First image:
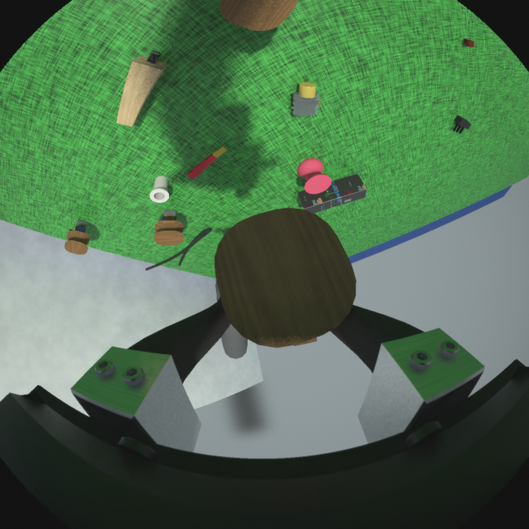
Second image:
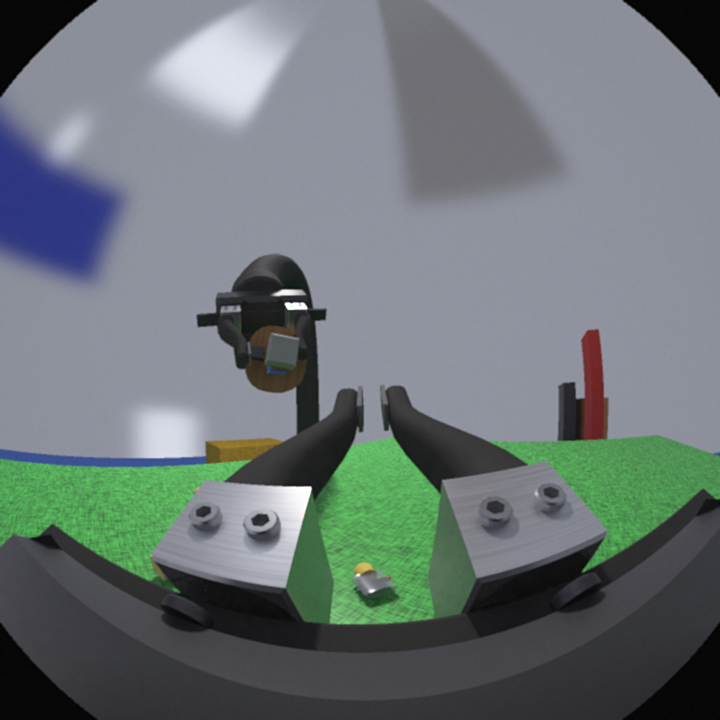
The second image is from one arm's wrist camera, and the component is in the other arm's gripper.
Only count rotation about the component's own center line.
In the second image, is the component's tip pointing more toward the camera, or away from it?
Toward
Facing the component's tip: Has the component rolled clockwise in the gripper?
Yes
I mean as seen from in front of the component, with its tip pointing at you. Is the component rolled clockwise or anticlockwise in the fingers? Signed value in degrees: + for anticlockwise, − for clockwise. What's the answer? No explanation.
-14.6
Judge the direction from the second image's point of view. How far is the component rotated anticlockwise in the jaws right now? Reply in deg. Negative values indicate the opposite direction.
-14.6
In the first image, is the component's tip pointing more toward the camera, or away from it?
Away
